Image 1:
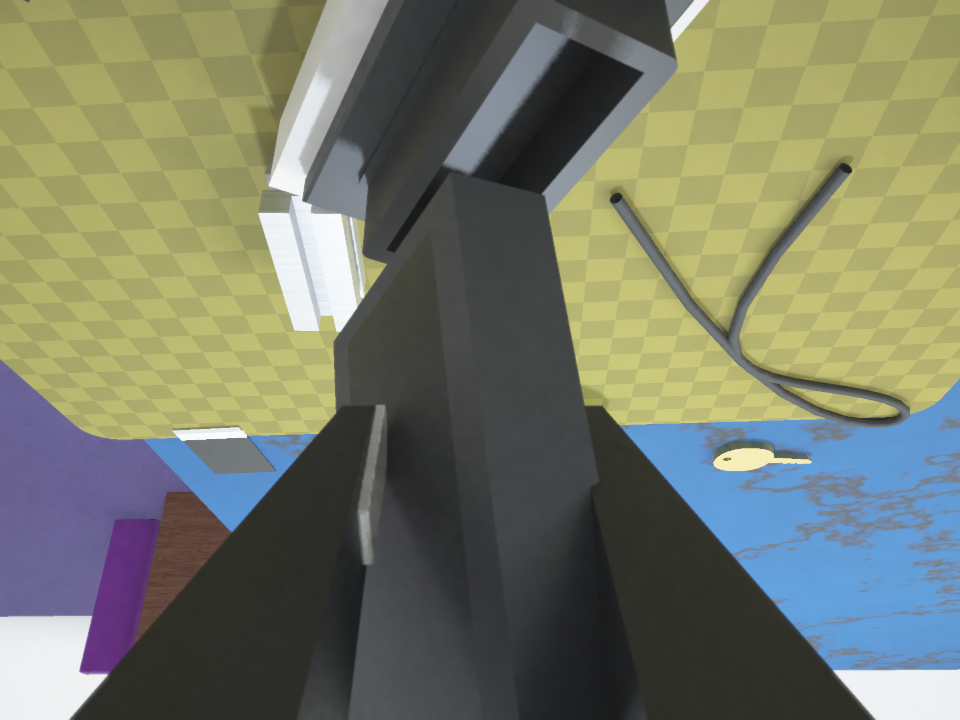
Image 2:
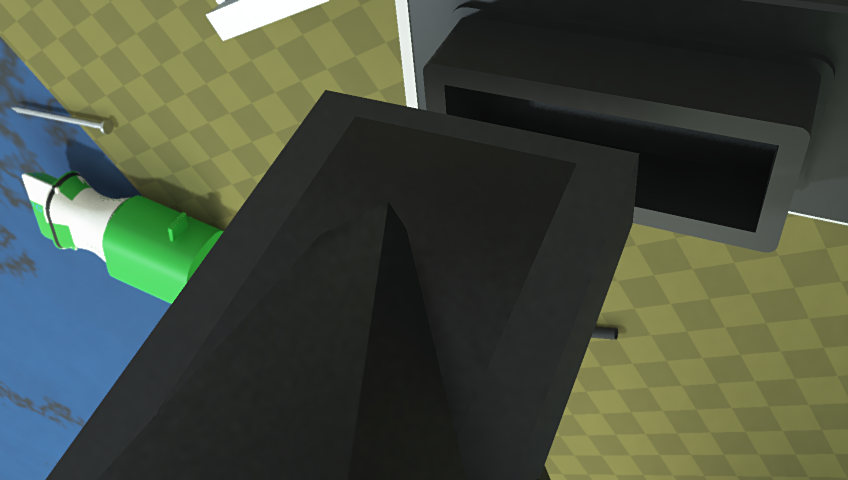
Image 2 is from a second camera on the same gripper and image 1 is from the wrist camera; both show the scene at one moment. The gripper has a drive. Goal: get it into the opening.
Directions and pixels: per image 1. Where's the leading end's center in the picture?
(426, 276)
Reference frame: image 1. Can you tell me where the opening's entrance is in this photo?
(498, 173)
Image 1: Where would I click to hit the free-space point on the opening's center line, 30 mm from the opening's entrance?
(501, 313)
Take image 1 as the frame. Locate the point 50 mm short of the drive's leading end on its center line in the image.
(452, 545)
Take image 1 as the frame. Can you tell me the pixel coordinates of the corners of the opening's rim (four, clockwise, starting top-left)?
(536, 22), (644, 72), (472, 276), (385, 250)
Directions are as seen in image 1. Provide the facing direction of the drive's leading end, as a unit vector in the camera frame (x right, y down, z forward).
[-0.11, -0.89, 0.45]
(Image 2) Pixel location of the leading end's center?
(476, 154)
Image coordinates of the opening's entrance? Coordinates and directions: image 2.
(596, 157)
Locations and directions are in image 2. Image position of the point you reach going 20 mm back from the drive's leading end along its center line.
(430, 239)
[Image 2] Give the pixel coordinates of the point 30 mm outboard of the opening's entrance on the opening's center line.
(544, 269)
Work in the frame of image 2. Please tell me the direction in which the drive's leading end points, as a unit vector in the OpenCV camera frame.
[0.40, -0.74, 0.54]
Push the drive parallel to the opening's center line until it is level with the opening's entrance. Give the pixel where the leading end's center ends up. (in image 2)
(500, 114)
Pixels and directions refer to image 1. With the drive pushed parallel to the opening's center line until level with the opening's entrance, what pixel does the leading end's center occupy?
(427, 224)
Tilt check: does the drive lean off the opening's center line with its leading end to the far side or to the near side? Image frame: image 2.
Near side
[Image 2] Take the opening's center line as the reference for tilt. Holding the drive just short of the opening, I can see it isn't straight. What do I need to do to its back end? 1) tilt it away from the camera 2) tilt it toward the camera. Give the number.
2
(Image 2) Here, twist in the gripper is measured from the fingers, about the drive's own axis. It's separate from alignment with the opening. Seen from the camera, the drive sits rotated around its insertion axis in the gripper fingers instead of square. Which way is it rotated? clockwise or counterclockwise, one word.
clockwise
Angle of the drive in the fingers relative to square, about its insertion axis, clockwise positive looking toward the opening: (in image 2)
+27.2°
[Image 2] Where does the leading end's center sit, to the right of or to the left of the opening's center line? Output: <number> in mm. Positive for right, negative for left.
-19.1
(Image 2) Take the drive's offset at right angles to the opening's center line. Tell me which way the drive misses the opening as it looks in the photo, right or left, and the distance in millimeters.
Left, 19.1 millimeters
